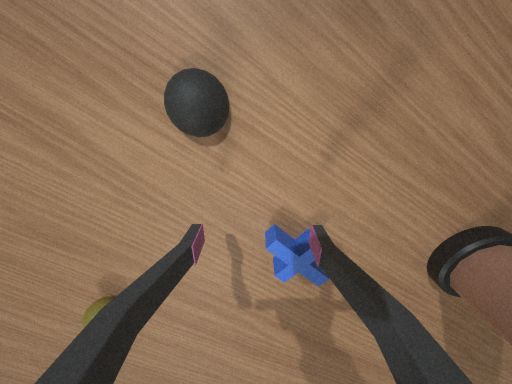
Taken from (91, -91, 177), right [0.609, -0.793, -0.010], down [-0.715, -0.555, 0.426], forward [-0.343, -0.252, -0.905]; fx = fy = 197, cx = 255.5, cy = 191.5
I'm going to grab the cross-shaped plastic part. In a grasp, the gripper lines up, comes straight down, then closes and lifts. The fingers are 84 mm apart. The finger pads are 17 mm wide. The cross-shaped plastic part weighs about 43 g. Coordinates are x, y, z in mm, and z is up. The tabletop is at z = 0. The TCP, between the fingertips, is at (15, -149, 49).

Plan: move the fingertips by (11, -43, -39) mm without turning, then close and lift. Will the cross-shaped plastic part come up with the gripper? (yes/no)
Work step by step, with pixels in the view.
Open fingertips: (255, 223) and (339, 224)
Their height above the table: 10 mm
Way in: clear.
The fingers overlap it by 16 mm from their tips.
They only catch its edge, so the first finger pushes it aside.
Answer: no

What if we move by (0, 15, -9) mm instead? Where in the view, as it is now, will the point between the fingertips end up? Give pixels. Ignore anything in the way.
(242, 217)

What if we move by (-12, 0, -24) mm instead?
(249, 225)

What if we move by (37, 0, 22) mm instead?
(292, 216)

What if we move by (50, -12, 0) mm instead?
(312, 196)

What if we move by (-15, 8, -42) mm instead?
(241, 213)

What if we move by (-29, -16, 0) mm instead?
(250, 263)
